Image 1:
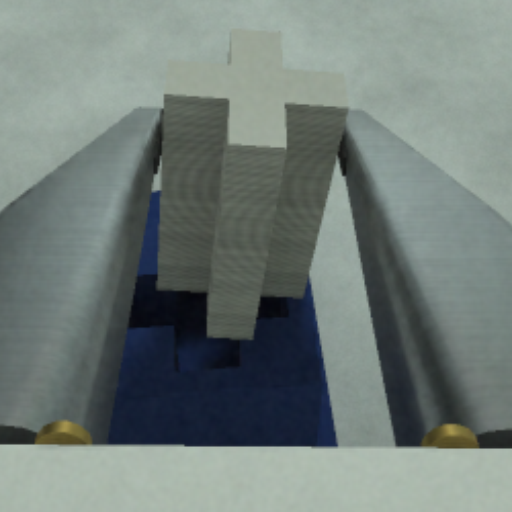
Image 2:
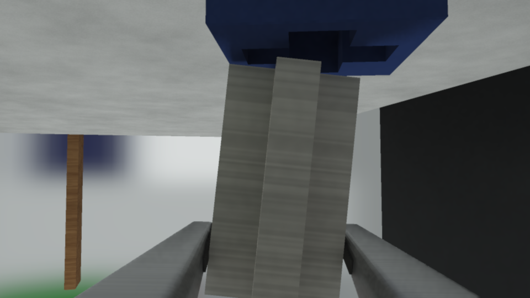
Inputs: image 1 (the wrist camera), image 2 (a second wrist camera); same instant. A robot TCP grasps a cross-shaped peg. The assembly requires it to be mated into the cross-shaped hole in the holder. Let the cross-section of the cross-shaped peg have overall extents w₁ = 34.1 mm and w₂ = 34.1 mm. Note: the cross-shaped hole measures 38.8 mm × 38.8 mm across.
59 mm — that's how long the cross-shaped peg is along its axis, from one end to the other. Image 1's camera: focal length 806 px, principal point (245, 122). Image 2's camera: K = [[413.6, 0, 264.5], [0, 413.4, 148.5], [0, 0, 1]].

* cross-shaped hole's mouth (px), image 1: (204, 296)
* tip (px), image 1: (230, 275)
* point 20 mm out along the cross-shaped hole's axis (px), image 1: (200, 243)
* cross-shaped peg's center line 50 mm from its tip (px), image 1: (252, 119)
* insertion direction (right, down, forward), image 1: [0.01, 0.73, 0.68]
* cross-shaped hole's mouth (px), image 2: (317, 55)
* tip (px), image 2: (293, 75)
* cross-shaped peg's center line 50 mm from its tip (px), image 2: (274, 260)
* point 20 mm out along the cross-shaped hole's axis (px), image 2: (318, 130)
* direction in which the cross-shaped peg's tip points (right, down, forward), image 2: [0.10, -0.99, 0.04]
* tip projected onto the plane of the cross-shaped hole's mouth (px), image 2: (293, 58)
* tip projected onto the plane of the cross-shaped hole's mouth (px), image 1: (231, 287)

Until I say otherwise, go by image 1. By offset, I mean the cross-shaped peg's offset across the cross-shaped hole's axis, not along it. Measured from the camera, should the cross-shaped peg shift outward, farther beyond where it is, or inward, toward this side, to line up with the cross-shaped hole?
Inward

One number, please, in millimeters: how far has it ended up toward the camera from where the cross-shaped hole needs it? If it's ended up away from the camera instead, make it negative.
-2.0 mm

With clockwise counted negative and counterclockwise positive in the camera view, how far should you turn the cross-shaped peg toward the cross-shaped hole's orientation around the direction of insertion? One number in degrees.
+5°

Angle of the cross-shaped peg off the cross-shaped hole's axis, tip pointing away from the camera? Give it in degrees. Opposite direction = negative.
-1

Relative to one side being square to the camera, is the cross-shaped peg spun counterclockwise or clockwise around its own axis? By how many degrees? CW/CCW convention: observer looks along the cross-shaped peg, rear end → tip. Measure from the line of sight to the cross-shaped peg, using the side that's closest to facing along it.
counterclockwise, 5°

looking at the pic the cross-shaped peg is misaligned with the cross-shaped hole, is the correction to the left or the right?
to the left

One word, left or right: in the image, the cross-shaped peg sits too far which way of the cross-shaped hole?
right
